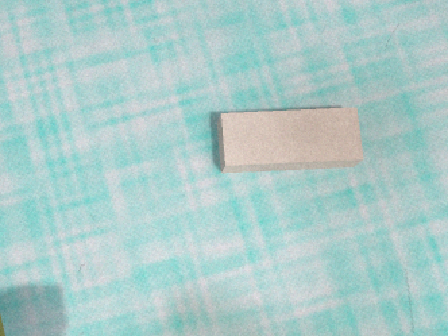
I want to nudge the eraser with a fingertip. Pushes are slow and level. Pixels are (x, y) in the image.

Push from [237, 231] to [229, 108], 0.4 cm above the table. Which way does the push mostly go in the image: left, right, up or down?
up

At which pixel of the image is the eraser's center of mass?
[288, 140]

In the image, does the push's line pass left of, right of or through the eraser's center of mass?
Left of it

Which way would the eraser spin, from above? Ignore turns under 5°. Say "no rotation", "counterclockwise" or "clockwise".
clockwise
